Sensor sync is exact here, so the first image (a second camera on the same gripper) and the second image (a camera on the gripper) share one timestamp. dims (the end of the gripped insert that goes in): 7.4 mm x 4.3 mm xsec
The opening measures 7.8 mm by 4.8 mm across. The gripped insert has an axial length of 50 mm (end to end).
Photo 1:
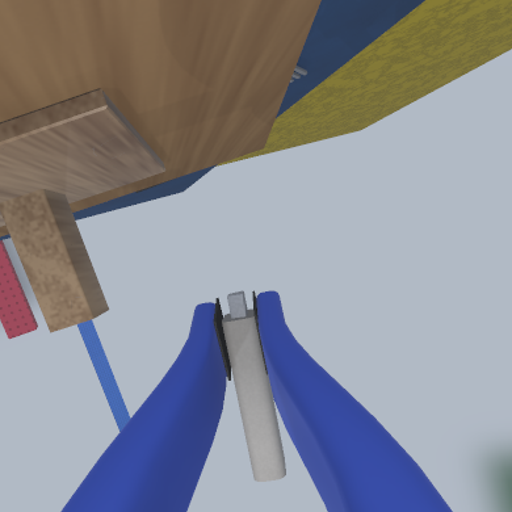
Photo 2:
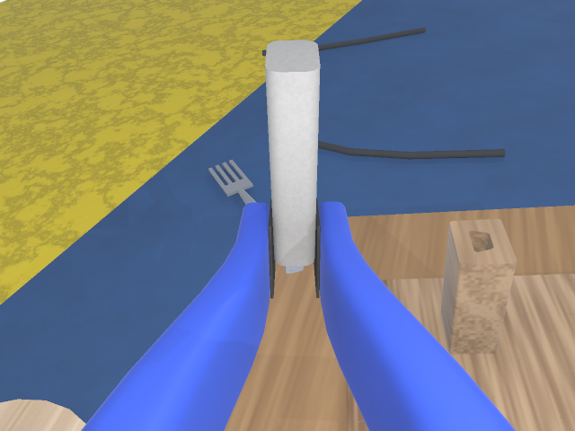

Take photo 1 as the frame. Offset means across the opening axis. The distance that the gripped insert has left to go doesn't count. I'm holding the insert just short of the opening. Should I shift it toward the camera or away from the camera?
I should shift it away from the camera.

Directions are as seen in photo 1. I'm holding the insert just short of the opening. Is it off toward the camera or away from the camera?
It's off toward the camera.

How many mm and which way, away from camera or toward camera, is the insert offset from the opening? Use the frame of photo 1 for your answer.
19.7 mm toward the camera.

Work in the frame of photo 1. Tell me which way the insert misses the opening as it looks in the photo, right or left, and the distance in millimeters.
Right, 41.7 millimeters

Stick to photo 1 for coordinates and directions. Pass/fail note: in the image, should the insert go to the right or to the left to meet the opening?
To the left

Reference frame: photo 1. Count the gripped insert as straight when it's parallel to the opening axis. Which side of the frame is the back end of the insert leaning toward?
Left

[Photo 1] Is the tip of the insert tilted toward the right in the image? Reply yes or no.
yes

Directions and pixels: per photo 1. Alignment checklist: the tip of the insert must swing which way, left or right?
left
